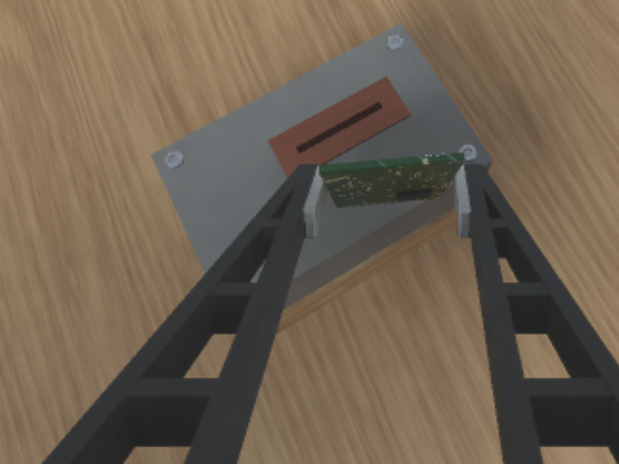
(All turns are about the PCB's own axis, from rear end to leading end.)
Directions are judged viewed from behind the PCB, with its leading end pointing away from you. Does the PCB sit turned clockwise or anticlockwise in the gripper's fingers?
anticlockwise
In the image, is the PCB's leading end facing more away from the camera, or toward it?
away
